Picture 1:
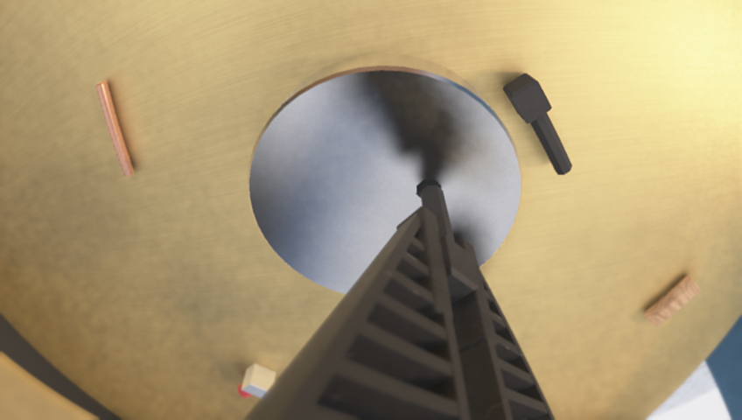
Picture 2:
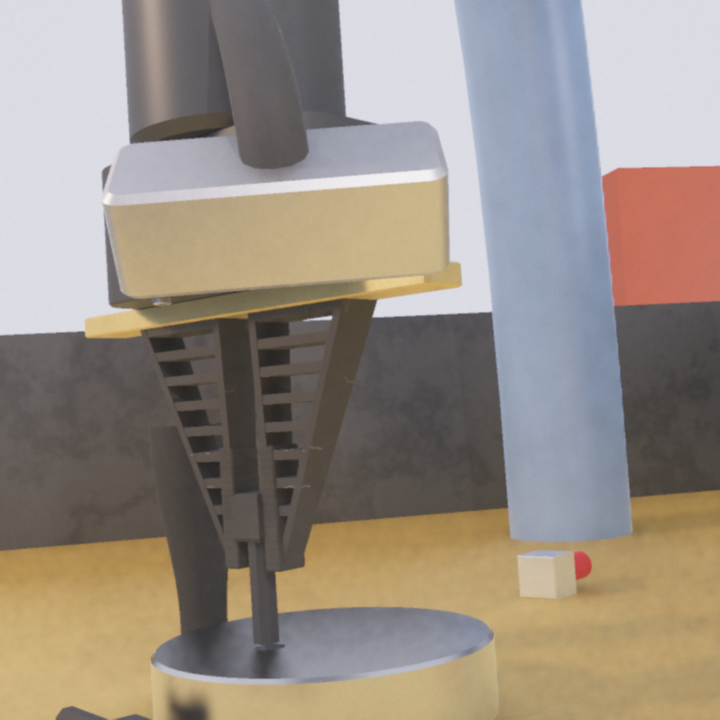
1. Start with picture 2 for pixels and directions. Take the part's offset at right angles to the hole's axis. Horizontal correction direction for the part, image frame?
right
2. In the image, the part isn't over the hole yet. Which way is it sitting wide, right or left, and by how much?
Left, 0.8 mm
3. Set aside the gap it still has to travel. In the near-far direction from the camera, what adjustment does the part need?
Move it nearer the camera.
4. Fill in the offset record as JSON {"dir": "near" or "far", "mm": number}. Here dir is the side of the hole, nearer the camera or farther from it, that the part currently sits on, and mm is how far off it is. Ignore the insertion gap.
{"dir": "far", "mm": 1.0}
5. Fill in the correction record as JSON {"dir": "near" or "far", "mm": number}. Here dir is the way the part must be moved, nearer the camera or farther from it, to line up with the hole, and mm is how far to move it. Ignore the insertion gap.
{"dir": "near", "mm": 1.0}
